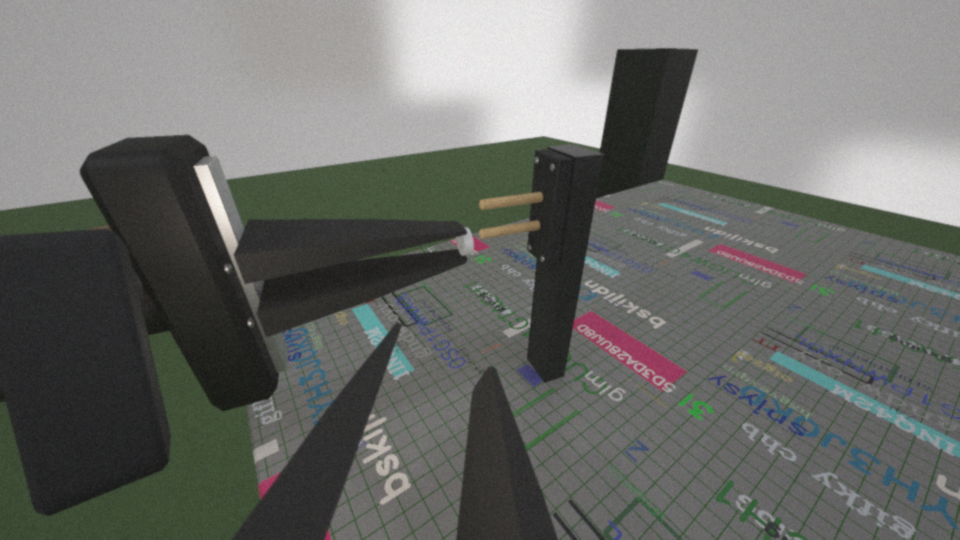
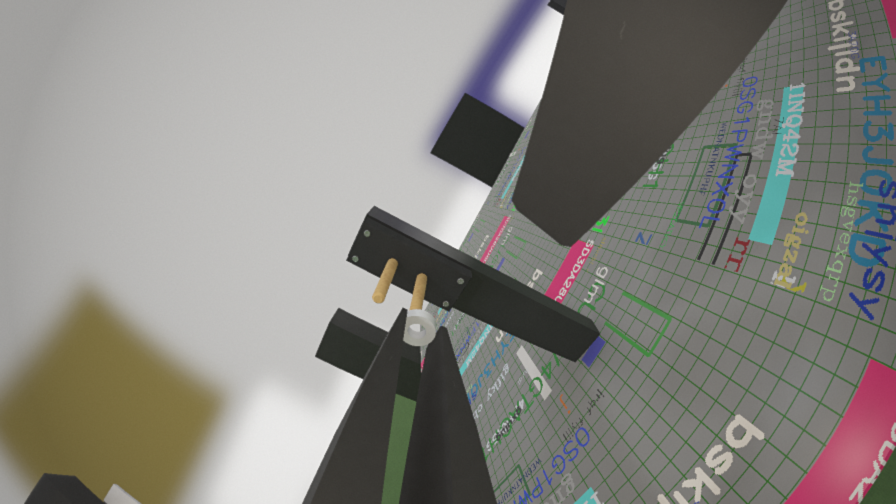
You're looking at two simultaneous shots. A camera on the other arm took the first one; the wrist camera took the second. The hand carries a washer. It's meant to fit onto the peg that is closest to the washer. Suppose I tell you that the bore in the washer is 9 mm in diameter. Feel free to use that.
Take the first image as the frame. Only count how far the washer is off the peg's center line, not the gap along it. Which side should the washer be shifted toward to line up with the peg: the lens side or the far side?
the far side
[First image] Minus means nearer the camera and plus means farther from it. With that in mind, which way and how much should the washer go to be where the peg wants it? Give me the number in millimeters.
+2 mm
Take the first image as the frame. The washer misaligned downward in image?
Yes
